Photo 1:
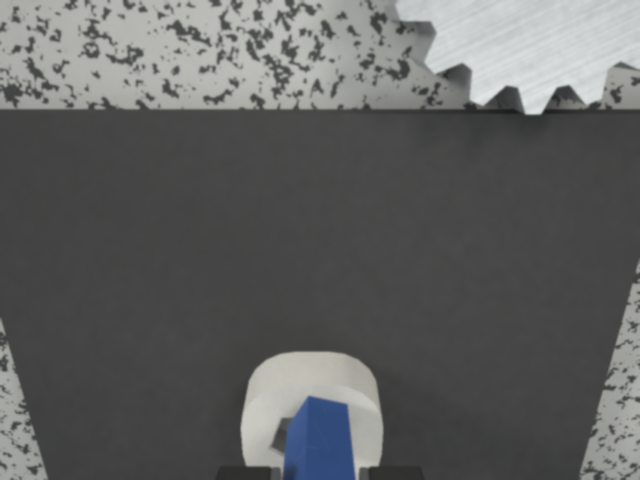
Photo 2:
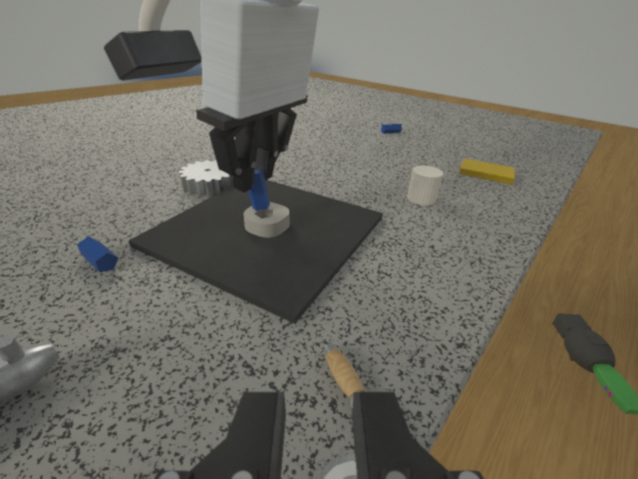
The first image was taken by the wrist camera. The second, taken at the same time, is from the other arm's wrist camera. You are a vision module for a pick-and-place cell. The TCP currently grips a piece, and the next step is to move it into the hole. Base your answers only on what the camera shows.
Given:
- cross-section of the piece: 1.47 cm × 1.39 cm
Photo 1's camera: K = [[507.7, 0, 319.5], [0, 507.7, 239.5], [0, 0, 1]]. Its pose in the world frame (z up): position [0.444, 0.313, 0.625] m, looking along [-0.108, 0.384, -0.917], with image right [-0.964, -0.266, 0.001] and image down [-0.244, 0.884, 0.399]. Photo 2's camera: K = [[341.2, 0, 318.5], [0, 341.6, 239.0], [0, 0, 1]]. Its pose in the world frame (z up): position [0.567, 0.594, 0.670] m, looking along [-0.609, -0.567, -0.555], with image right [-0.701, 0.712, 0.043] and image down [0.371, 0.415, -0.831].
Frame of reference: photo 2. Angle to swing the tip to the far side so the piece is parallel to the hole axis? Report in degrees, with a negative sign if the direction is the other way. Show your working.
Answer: Tip at (261, 207)
20 mm back along its center line: (255, 183)
If it were straight, that would be at (260, 184)
The difference has a component of 1.4 px to the far side
At about 0.54 px/mm, that's 1.4 / 0.54 = 2.6 mm
Its tail end leans asin(2.6 / 20) = 7° that way, so its tip points to the near side
=> 7

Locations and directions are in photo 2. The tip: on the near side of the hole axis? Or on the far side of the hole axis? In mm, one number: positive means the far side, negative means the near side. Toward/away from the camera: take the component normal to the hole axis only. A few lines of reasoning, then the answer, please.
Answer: Photo 2: tip at (261, 207), hole at (264, 213)
Photo 1: tip at (321, 424), hole at (303, 440)
Let g be the gap along the axis, d the offset away from photo 2's camera, and s the offset to the right in photo 2
s ≈ -2.4 mm
In photo 2 it looks 5.0 mm out along the axis: 0.87 g + 0.49 d = 5.0
In photo 1 it looks -3.5 mm out along the axis: 0.71 g - 0.46 d + 0.53 s = -3.5
Solving: g = 1.6 mm, d = 7.3 mm
=> 7.3

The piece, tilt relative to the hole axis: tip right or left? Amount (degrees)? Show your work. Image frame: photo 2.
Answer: Tip at (261, 207)
20 mm back along its center line: (255, 183)
If it were straight, that would be at (260, 184)
The difference has a component of 4.3 px left
At about 1.3 px/mm, that's 4.3 / 1.3 = 3.3 mm
Its tail end leans asin(3.3 / 20) = 9° that way, so its tip points right
=> 9° right

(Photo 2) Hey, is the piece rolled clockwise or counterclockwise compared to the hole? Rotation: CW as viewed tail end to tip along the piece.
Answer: Clockwise
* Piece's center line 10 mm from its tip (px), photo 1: (321, 451)
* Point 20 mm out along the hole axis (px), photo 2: (263, 190)
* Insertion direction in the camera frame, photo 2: [-0.04, 0.83, 0.55]
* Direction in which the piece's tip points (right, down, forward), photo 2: [0.14, 0.88, 0.46]
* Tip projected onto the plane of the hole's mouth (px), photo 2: (261, 209)
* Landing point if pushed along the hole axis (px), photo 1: (321, 419)
